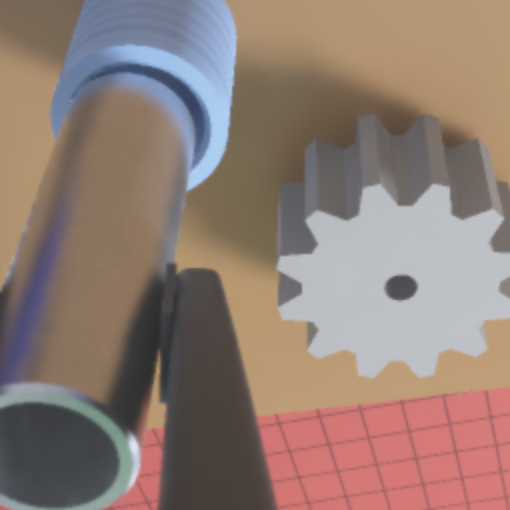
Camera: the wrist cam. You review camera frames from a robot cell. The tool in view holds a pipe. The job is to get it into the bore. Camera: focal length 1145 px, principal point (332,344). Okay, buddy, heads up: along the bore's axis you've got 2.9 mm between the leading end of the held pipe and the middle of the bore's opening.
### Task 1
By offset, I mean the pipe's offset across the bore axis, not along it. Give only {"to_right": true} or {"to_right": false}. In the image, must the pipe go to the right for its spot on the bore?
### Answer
{"to_right": true}
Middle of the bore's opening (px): (139,126)
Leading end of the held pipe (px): (130,133)
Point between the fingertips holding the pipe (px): (83,302)
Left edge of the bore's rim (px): (74,110)
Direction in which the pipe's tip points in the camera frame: [-0.01, -0.63, 0.78]
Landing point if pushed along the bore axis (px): (132,123)
